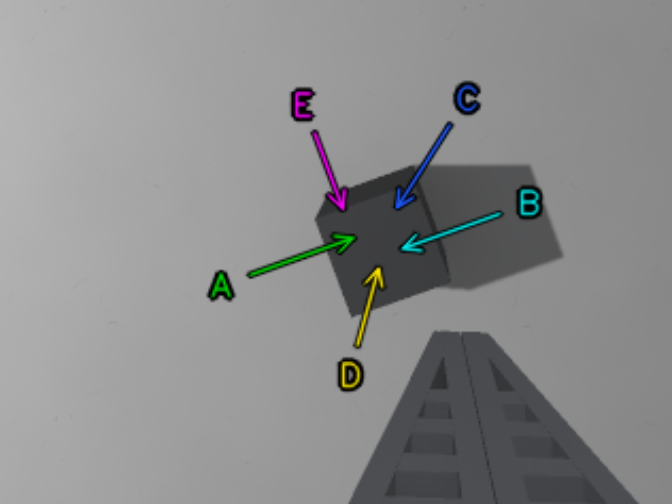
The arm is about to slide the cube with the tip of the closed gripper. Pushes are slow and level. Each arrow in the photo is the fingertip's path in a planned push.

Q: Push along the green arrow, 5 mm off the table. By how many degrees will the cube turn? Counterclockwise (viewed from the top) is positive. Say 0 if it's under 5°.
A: 0
